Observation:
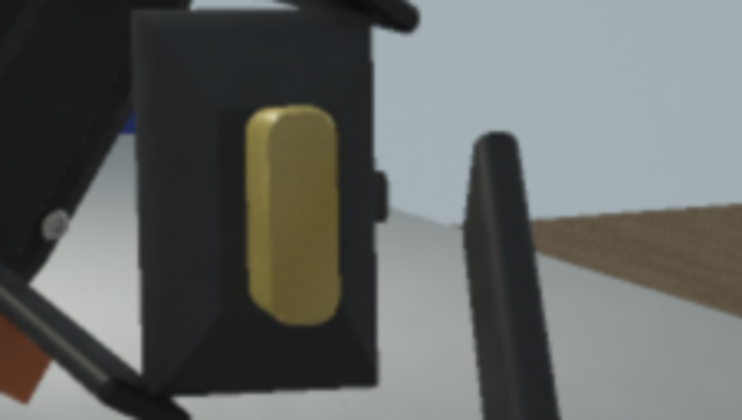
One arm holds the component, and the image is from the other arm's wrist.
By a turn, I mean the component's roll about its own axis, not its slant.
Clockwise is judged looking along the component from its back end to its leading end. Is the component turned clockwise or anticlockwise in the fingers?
Clockwise

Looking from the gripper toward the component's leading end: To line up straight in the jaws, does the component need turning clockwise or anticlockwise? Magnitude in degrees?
31° anticlockwise

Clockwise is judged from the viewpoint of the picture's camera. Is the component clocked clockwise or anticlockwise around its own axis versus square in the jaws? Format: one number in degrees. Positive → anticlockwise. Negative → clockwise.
31

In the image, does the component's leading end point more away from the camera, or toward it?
Toward

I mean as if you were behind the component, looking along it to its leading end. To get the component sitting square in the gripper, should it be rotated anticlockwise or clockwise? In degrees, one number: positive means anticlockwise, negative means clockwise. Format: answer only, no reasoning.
31
